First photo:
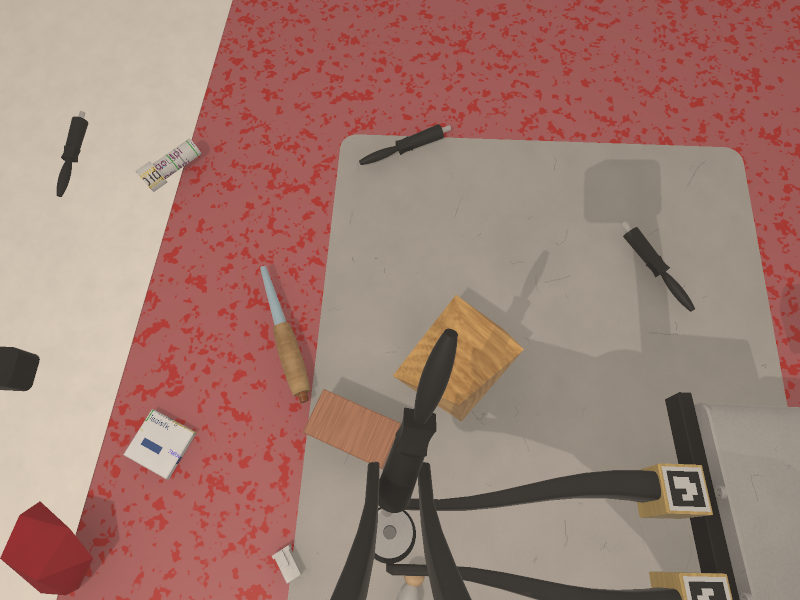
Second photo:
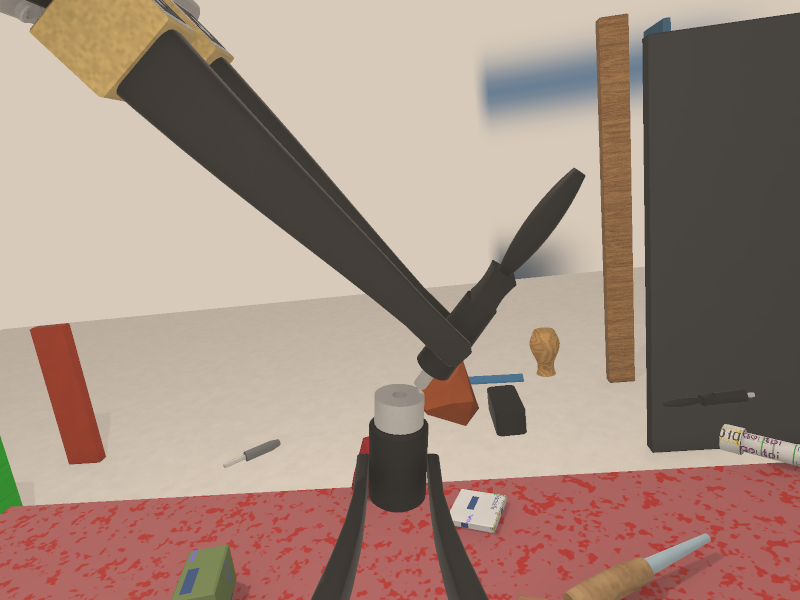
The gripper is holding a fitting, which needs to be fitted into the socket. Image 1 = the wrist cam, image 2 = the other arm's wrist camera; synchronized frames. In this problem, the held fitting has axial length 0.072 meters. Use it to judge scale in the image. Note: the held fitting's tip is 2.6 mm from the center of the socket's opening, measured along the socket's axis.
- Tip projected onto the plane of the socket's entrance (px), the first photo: x=386, y=512
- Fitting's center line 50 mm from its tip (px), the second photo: x=523, y=246

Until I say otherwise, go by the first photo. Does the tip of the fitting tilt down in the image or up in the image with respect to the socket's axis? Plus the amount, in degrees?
Down, 28.4 deg
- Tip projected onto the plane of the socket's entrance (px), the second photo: x=419, y=393
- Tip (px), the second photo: x=419, y=385
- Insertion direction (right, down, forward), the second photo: [-0.02, 0.96, 0.28]
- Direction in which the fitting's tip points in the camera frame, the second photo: [-0.50, 0.76, 0.41]
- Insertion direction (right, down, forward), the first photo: [-0.03, 0.46, 0.89]
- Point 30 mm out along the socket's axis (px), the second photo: x=401, y=294
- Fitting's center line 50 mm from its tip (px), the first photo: x=427, y=397

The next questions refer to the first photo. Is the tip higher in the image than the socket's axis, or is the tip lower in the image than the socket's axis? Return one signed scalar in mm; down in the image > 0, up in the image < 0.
-5.7

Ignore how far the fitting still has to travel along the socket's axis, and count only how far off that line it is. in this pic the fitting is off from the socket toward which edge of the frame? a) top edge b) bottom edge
a
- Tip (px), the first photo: x=386, y=511
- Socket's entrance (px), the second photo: x=399, y=394
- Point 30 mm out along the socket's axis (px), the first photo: x=390, y=525
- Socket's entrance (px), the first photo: x=389, y=532

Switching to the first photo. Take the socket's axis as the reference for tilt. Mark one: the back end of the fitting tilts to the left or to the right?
right

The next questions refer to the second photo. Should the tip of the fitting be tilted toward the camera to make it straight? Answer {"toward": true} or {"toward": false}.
{"toward": true}

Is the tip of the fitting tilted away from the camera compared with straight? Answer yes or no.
yes

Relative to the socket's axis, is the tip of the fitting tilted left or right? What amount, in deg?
Left, 29.2 deg

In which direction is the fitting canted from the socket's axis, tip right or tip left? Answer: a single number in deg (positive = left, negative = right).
29.2
